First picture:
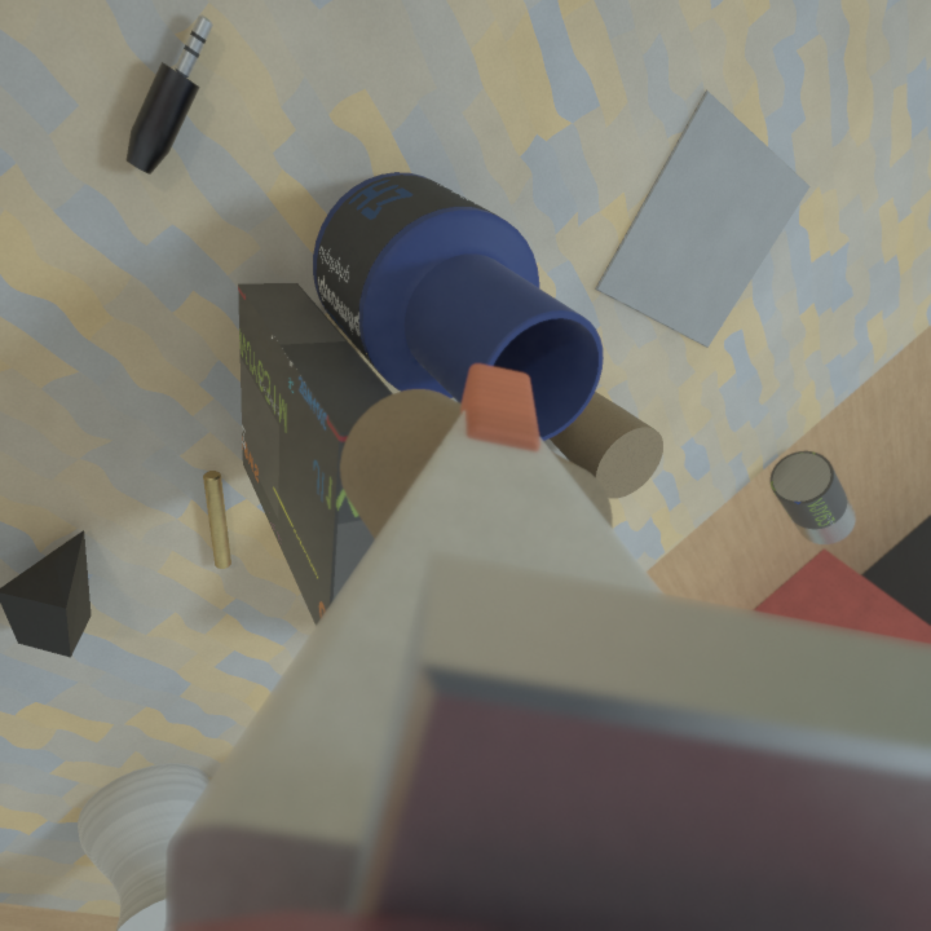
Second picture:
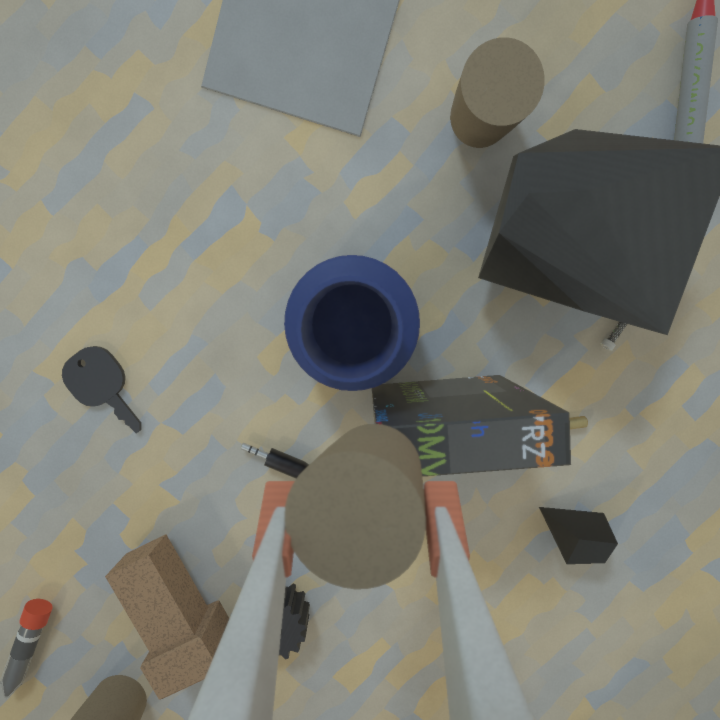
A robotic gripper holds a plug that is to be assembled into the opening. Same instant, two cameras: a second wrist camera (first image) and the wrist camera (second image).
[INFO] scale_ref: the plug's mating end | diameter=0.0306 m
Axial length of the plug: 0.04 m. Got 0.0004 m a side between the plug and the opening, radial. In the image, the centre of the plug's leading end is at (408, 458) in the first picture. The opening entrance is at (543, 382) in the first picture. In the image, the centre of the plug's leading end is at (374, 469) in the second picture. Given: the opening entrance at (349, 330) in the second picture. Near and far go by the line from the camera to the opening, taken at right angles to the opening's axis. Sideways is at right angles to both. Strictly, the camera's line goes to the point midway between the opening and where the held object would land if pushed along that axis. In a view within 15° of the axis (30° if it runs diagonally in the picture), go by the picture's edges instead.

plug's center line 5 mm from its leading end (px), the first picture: (420, 468)
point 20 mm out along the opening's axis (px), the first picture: (593, 423)
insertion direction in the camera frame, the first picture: [-0.46, -0.53, 0.71]
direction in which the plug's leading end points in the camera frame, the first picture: [-0.50, -0.40, 0.77]
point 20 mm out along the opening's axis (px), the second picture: (348, 334)
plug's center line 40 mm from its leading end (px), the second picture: (353, 520)
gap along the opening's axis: 16.9 mm
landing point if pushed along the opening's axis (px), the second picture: (373, 453)
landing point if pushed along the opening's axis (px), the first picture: (376, 417)

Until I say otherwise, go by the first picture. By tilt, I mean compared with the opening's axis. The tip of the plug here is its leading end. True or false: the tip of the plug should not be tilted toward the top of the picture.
False

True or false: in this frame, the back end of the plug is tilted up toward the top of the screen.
True

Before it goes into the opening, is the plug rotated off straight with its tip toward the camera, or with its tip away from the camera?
It's rotated with its tip away from the camera.

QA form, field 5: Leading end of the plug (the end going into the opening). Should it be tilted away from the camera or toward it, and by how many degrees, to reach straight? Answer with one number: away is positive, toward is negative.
-5°

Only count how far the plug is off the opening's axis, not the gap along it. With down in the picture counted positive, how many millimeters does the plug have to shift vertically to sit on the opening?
-31.2 mm

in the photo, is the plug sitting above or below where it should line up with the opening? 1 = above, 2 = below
2

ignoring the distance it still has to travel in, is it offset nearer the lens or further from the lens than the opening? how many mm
nearer the lens, 27.3 mm
